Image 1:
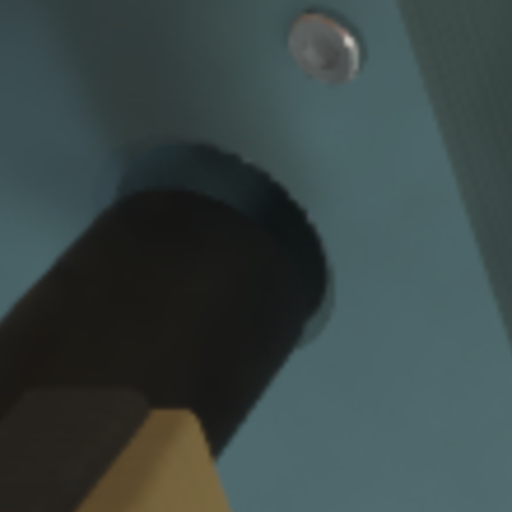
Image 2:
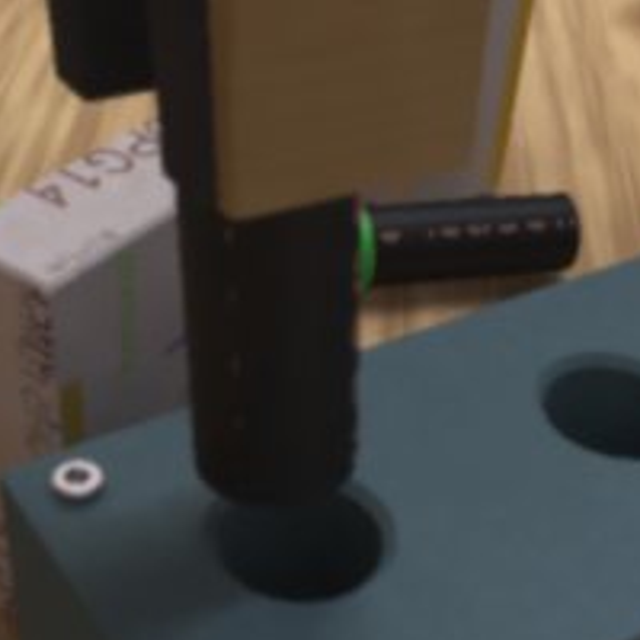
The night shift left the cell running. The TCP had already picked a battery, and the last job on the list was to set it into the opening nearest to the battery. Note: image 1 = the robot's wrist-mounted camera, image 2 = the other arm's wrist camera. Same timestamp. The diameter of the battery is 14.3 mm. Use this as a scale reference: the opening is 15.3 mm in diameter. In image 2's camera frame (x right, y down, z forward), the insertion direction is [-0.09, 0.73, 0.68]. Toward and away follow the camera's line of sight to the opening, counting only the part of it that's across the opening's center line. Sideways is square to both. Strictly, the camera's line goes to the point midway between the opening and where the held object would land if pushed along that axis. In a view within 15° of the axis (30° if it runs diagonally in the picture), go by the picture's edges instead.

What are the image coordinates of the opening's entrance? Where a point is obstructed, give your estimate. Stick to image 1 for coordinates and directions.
[213, 250]
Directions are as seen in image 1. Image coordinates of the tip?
[200, 282]
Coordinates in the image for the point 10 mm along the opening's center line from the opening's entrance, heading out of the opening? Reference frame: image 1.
[137, 323]
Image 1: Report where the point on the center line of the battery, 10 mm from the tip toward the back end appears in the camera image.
[137, 359]
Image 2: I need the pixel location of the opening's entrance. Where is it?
[300, 531]
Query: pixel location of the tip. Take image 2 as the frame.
[275, 461]
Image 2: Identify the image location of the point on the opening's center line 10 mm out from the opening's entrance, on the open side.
[307, 448]
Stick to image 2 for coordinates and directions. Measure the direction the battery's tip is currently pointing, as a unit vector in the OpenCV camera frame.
[-0.01, 0.80, 0.60]
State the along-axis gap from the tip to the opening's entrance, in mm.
6.5 mm
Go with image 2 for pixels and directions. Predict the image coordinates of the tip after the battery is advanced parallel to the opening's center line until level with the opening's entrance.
[272, 514]
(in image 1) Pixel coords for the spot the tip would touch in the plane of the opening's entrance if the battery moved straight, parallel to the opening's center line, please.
[248, 236]
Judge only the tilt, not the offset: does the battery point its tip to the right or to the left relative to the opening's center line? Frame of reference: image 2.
right
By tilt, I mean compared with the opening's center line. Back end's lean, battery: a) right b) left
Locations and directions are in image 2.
b
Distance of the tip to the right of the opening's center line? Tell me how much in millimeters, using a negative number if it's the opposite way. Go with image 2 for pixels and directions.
-2.7
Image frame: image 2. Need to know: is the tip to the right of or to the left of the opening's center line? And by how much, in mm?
left, 2.7 mm
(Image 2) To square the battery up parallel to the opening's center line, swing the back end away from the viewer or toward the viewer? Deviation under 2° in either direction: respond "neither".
toward
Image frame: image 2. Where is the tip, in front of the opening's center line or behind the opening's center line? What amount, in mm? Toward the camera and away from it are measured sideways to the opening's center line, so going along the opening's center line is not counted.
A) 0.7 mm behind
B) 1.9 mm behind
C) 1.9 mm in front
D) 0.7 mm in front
B
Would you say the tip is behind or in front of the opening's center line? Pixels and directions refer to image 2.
behind
